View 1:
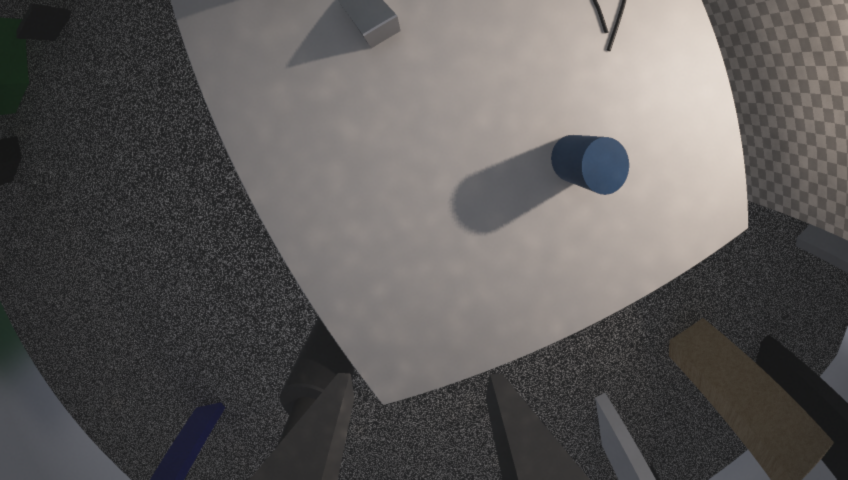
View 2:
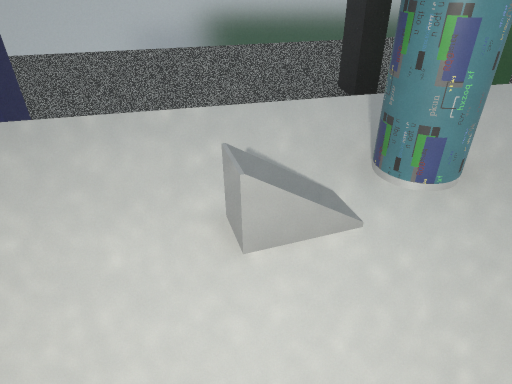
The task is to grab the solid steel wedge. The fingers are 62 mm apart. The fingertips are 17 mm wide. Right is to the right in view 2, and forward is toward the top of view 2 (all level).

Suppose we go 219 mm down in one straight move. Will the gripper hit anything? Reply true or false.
true
